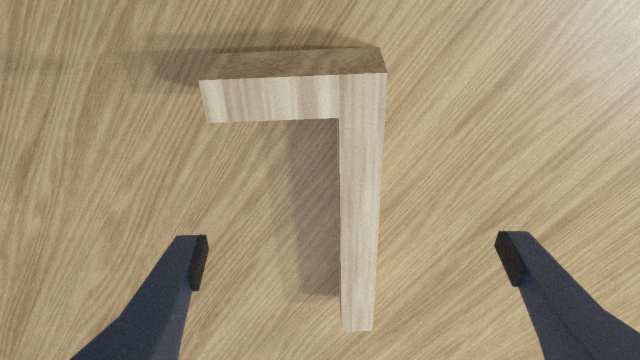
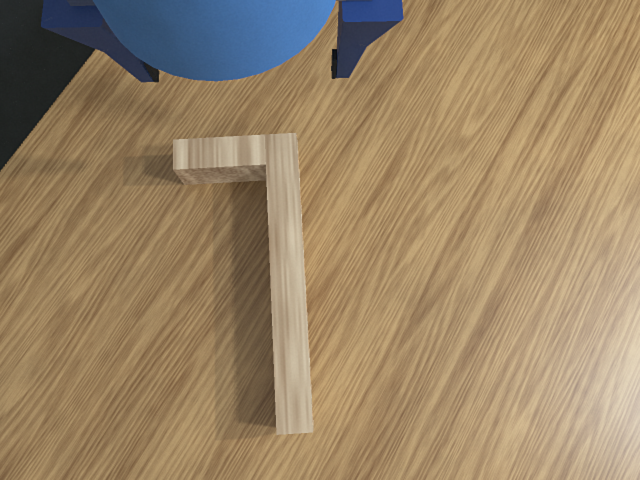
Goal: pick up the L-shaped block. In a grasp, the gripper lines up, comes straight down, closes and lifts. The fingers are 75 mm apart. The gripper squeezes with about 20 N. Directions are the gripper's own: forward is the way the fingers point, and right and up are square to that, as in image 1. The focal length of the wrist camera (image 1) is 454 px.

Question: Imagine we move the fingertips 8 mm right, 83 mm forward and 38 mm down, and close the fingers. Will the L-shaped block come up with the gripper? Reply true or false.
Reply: true
